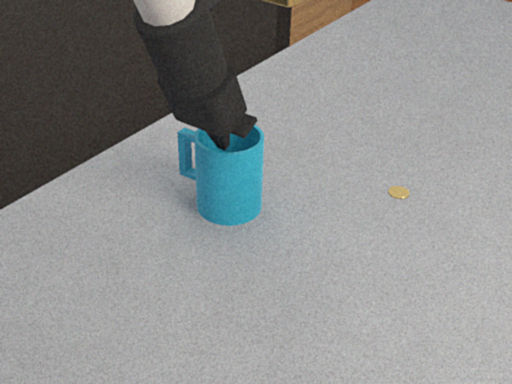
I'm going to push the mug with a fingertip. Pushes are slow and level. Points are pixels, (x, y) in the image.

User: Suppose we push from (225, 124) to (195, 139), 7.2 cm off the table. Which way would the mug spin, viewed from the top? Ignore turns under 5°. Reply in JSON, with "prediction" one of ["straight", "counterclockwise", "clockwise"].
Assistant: {"prediction": "counterclockwise"}
